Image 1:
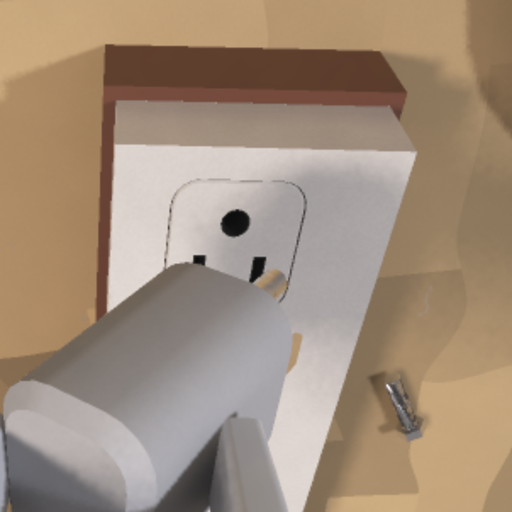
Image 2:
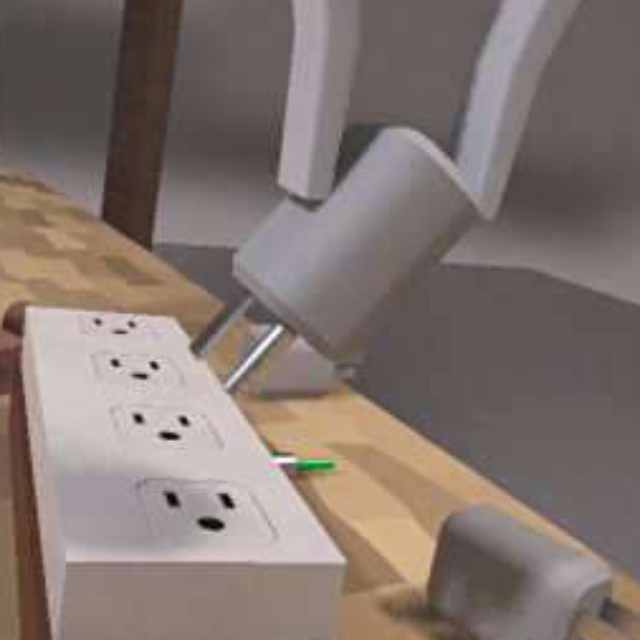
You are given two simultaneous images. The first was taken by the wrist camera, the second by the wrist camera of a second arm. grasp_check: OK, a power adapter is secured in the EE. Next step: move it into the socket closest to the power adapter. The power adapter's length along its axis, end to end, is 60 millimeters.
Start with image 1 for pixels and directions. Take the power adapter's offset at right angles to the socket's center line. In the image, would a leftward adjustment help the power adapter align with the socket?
Yes

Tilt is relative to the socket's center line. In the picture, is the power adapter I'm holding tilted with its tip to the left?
No

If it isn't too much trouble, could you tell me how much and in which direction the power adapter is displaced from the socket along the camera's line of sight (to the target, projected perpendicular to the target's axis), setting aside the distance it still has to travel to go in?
4.8 mm toward the camera

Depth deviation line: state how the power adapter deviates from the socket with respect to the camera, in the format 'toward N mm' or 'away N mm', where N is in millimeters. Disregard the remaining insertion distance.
toward 4.8 mm

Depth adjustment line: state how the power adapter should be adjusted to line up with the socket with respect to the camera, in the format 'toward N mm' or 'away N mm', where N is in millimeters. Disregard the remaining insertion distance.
away 4.8 mm

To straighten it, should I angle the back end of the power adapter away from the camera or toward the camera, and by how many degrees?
Away from the camera, 13 degrees

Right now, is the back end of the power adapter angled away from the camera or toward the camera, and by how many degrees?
Toward the camera, 13 degrees
